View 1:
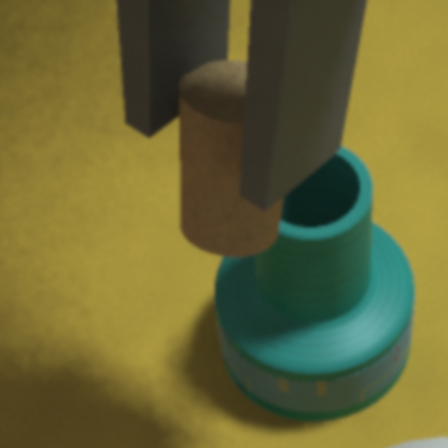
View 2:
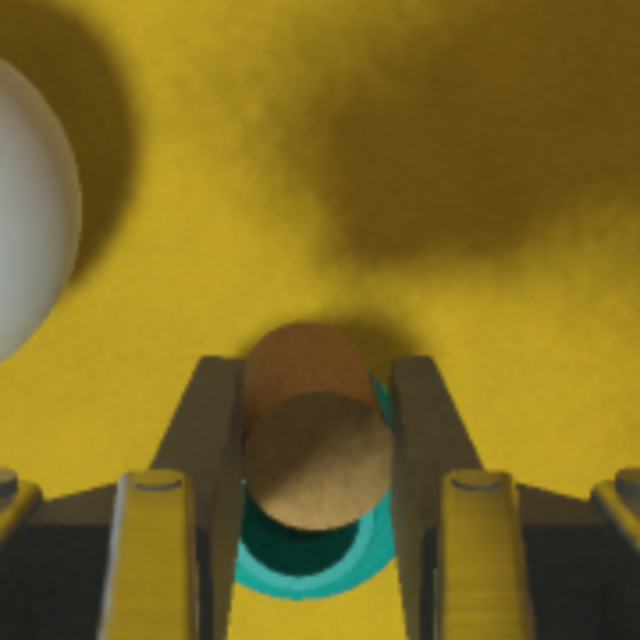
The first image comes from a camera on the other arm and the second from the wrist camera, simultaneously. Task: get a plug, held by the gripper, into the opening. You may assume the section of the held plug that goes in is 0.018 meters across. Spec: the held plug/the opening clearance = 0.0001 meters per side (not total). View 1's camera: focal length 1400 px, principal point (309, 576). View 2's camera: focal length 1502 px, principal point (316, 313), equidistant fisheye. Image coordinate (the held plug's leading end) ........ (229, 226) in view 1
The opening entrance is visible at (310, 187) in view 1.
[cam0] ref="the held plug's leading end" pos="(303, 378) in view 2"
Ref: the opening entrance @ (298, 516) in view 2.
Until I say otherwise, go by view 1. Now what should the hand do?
Swing the plug's tail end 8° left and 17° towards the camera, pivoting on its leading end. Shift the plug 15 mm right and 15 mm away from the camera. Then slide it straight in.
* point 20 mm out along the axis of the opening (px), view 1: (308, 109)
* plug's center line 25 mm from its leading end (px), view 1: (238, 94)
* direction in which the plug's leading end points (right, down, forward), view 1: [-0.10, 0.65, 0.75]
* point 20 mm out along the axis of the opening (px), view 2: (296, 544)
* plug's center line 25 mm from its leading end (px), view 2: (319, 459)
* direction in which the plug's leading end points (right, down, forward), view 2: [-0.08, -0.36, 0.93]
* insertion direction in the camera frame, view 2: [0.00, -0.06, 1.00]
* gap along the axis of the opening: 10 mm
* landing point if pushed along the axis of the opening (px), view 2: (304, 372)
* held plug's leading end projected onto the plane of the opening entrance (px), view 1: (233, 260)
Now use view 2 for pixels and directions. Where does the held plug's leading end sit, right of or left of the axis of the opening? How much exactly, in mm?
right, 1 mm
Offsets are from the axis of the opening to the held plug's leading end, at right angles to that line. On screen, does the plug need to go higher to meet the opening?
No
